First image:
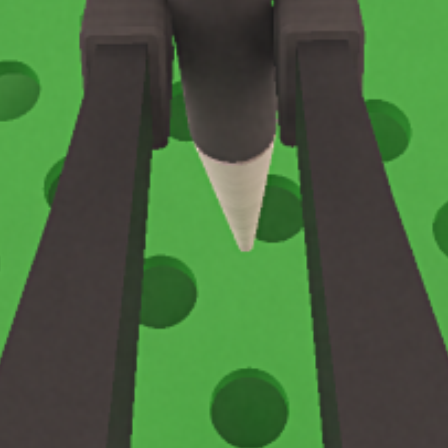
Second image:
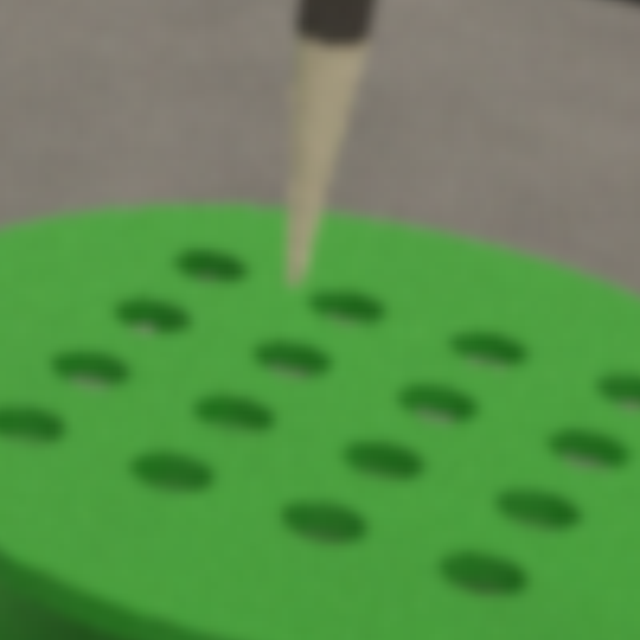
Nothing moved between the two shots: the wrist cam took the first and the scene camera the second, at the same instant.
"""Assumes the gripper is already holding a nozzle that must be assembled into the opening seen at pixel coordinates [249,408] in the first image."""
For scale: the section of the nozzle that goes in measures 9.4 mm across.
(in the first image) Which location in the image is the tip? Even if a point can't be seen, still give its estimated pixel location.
[245, 245]

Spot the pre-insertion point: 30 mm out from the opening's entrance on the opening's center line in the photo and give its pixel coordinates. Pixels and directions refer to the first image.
[249, 344]

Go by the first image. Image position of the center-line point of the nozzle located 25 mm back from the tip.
[237, 164]

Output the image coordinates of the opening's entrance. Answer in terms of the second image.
[172, 472]

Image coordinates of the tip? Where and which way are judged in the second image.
[293, 283]

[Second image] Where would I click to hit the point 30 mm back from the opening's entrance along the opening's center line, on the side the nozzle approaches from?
[205, 270]

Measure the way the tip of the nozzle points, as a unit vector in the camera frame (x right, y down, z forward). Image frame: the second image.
[-0.04, 0.90, 0.42]

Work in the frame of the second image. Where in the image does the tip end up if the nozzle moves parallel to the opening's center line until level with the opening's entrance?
[262, 459]

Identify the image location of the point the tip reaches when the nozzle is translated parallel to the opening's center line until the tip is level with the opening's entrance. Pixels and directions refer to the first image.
[245, 310]

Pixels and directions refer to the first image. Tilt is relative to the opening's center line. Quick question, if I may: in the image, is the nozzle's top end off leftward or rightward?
It is off 2° leftward.

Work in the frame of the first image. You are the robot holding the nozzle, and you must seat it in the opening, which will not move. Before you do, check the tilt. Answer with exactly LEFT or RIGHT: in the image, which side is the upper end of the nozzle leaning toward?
LEFT

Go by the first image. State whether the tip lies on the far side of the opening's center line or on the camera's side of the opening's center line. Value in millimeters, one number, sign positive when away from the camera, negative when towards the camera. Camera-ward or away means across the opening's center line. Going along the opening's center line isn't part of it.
14.0

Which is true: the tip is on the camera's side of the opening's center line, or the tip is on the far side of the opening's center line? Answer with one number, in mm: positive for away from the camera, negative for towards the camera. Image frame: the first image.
14.0

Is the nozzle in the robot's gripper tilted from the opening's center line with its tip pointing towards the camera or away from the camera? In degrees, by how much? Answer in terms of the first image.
0 deg
